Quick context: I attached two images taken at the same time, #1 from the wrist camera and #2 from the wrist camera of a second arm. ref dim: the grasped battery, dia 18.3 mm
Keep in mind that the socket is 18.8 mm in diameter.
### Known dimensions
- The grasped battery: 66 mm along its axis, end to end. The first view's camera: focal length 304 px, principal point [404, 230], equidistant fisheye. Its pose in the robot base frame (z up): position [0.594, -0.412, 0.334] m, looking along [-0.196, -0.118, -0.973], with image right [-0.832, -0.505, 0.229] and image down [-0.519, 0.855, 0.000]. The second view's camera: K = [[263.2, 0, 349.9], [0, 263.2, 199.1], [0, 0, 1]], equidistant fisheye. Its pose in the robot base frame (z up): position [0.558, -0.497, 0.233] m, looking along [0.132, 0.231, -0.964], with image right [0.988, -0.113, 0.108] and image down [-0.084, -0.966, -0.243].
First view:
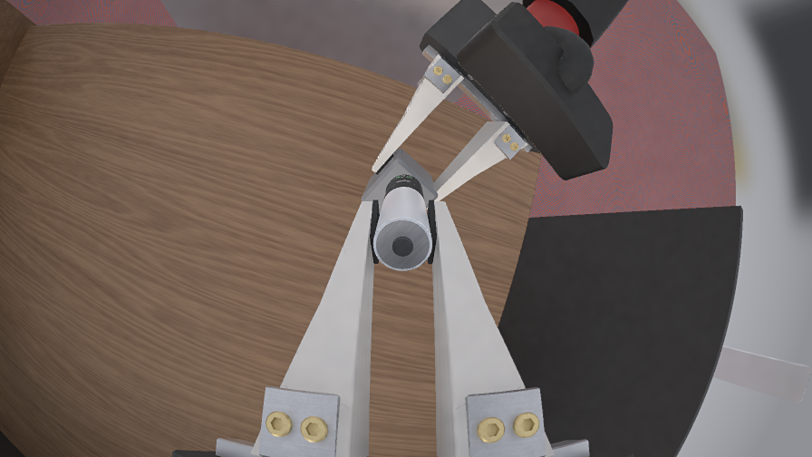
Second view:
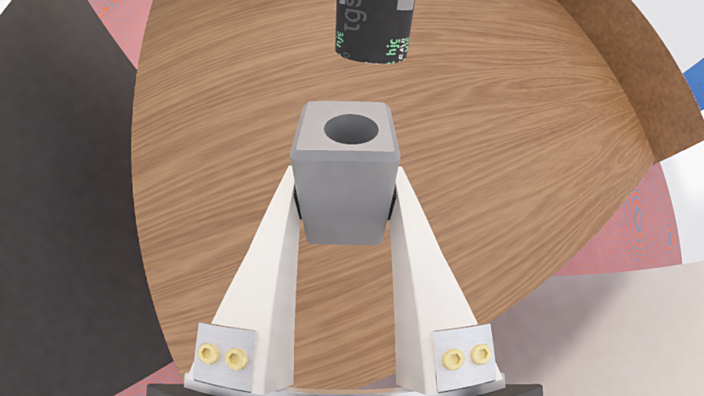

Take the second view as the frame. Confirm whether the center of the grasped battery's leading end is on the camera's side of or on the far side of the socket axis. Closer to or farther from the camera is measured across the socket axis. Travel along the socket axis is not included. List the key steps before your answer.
The second view: tip at [370, 52], socket at [351, 128]
The first view: tip at [404, 192], socket at [401, 192]
Let g be the gap along the axis, d the offset away from the second view's camera, and s the offset to the right in the second view
s ≈ 4.7 mm
In the second view it looks 20.2 mm out along the axis: 0.83 g + 0.56 d - 0.02 s = 20.2
In the first view it looks 1.8 mm across the axis (right is positive): -0.68 d - 0.73 s = 1.8
Solving: g = 29.6 mm, d = -7.7 mm
So: camera's side

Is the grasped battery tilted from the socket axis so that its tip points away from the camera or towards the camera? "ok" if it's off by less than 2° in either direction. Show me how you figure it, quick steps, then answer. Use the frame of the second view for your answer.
If it were straight, the grasped battery would be seen about 72° from end-on
It's seen about 72° from end-on
Its back end leans 72 - 72 = 0°
So: ok
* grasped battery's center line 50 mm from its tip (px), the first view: [403, 227]
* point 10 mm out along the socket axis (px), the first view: [400, 197]
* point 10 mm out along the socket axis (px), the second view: [352, 102]
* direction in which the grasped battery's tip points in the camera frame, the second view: [-0.05, 0.64, 0.77]
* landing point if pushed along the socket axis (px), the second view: [364, 141]
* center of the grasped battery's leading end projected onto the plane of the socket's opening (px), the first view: [404, 178]
